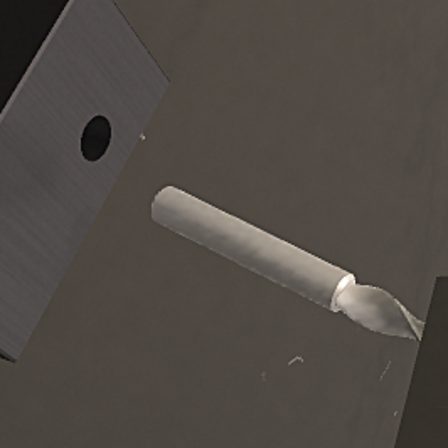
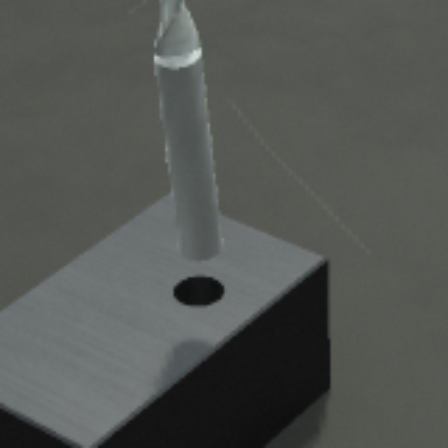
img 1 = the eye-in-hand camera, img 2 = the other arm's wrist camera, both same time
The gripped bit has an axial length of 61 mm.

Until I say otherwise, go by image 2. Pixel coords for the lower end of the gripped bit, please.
(200,248)

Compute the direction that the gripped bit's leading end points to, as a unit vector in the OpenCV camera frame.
[0.09, 0.81, 0.58]

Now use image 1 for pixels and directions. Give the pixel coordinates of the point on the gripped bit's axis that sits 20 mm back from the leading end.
(294,269)

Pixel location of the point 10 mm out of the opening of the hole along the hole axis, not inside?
(164,157)

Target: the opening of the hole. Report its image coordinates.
(96,138)

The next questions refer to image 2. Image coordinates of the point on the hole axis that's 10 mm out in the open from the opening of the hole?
(195,217)

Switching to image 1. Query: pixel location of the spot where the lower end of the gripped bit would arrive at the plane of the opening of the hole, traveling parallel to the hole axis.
(95,183)

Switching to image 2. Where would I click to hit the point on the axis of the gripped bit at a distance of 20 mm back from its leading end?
(183,105)

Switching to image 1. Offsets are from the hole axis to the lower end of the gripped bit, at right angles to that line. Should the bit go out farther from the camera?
No

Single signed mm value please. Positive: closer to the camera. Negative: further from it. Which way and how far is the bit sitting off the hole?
-2

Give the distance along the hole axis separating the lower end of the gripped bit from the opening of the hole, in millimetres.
10

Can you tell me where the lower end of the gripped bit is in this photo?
(161,202)

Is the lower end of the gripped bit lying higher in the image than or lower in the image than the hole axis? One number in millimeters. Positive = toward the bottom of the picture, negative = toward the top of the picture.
5

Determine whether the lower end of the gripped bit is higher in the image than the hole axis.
No

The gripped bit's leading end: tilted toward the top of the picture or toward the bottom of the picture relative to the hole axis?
Up

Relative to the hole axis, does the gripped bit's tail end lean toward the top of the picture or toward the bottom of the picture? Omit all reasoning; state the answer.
Down

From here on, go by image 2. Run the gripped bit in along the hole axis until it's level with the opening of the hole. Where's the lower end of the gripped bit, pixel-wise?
(204,322)

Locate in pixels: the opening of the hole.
(198,291)

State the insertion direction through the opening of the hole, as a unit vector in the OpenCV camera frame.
[0.04, 0.89, 0.46]

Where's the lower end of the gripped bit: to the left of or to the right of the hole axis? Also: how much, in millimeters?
0 mm
